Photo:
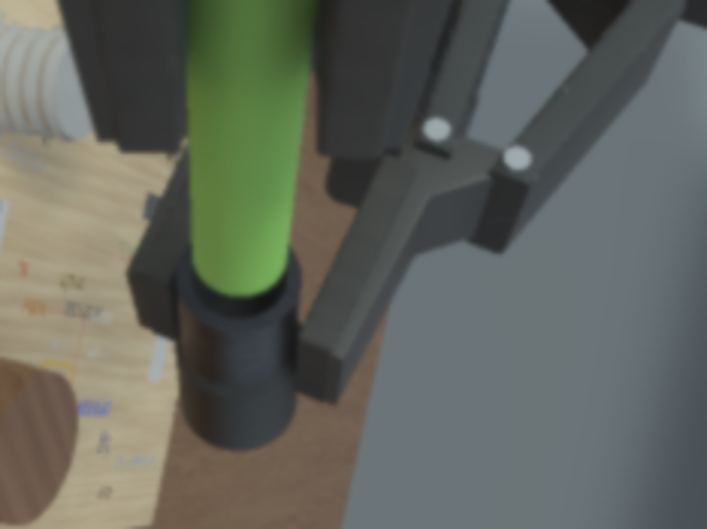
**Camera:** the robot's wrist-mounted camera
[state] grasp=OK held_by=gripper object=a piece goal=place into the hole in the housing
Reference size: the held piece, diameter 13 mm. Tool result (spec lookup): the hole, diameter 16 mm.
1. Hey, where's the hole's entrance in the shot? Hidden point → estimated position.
x=239, y=277
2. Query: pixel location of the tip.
x=239, y=260
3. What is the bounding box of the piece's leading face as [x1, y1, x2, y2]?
[205, 231, 272, 289]
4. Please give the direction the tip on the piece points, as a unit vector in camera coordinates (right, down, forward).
[-0.02, 0.37, 0.93]
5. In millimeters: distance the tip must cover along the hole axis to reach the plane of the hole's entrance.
24.9 mm
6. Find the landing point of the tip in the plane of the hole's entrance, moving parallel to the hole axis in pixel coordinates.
x=238, y=345
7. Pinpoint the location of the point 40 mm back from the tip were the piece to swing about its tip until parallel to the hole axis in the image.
x=240, y=56
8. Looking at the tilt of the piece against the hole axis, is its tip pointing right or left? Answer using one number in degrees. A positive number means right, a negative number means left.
-1
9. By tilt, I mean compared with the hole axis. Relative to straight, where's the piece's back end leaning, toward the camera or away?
It's leaning toward the camera.
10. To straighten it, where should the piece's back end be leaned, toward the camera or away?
It should be leaned away from the camera.
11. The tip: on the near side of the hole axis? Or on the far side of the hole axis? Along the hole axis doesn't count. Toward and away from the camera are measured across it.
near side
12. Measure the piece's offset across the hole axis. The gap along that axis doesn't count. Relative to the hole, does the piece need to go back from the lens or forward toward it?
Back from the lens, 12.8 mm.
